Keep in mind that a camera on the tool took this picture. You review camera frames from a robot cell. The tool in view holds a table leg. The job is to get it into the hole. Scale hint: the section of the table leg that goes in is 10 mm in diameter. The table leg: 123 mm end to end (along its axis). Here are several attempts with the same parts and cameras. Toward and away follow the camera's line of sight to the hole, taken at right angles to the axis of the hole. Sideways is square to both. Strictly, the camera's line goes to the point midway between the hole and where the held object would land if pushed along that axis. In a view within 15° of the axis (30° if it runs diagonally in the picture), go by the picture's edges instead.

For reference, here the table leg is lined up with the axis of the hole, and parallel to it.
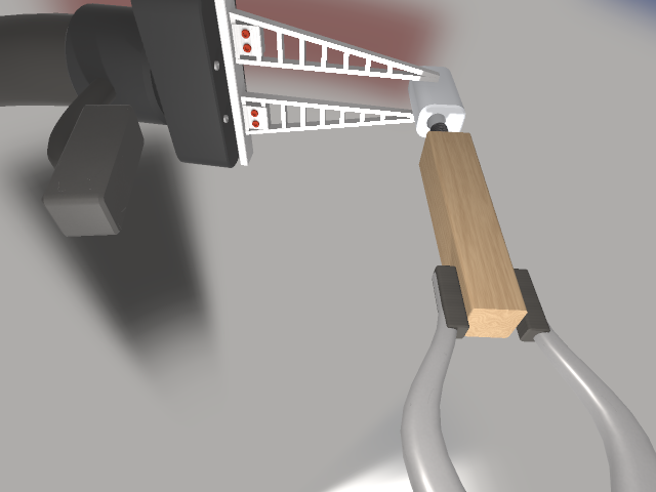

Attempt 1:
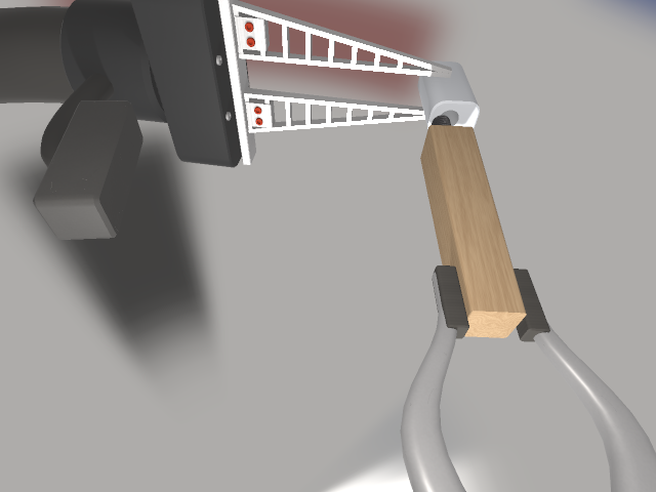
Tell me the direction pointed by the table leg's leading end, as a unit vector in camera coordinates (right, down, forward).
[0.03, -0.78, 0.62]

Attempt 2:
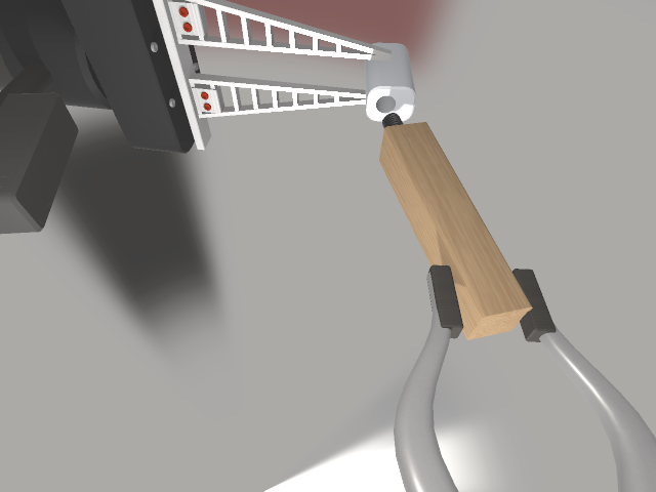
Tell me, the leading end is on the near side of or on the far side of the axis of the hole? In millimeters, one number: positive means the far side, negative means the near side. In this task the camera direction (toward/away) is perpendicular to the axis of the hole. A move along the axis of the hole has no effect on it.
4.6
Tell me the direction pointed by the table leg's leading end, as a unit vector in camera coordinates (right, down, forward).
[-0.22, -0.78, 0.58]

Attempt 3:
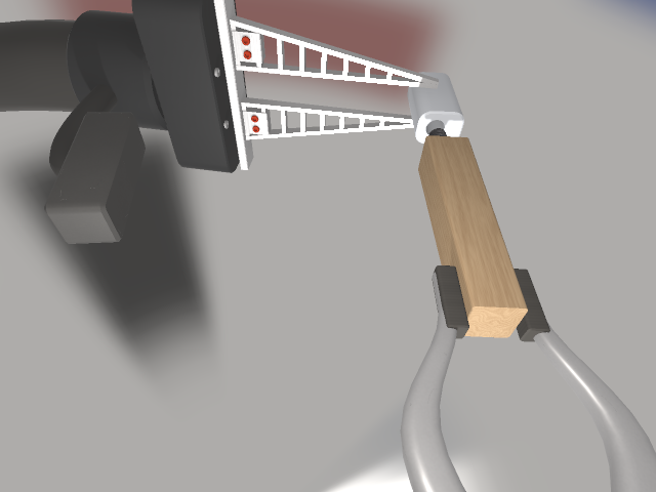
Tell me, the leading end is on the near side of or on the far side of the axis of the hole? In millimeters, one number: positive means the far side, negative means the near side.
0.3
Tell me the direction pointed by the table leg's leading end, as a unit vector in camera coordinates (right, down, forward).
[0.03, -0.73, 0.68]
